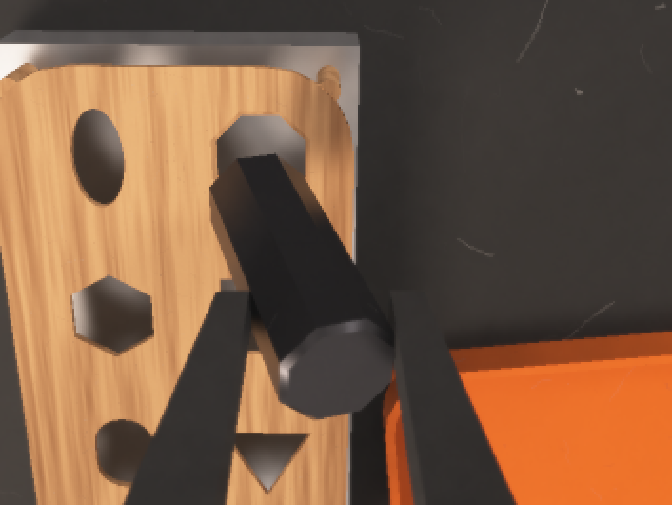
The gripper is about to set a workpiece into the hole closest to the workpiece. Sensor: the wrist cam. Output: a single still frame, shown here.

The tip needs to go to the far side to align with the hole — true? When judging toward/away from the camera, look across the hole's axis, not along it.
no
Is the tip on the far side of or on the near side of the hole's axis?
far side
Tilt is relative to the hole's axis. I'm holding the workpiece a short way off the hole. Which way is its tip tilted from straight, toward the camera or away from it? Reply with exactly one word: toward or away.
toward
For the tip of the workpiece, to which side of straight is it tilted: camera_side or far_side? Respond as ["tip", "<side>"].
["tip", "camera_side"]
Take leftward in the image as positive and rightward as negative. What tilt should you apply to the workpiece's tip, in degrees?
-20°
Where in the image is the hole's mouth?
x=260, y=159
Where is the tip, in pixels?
x=255, y=194
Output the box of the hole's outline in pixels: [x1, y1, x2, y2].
[215, 116, 305, 201]
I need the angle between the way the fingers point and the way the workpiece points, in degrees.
21
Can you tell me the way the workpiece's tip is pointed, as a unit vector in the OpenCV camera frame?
[-0.30, -0.53, 0.79]
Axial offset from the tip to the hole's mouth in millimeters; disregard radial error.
16.3 mm
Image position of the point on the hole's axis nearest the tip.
x=255, y=186
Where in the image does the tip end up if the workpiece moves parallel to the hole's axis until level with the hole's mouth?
x=260, y=167
